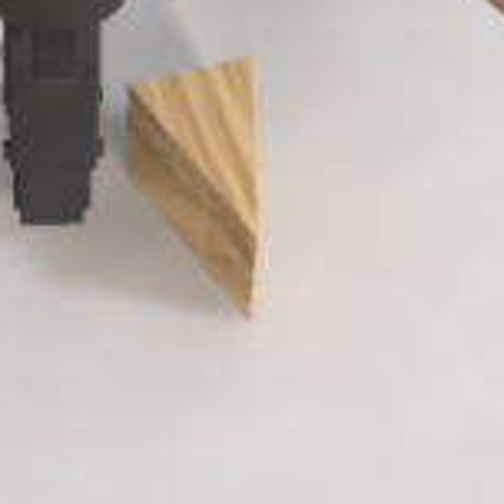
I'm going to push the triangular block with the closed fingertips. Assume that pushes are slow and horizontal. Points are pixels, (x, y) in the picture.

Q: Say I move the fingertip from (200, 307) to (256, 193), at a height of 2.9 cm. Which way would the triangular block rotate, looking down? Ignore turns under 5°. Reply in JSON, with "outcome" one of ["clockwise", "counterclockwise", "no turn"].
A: {"outcome": "counterclockwise"}
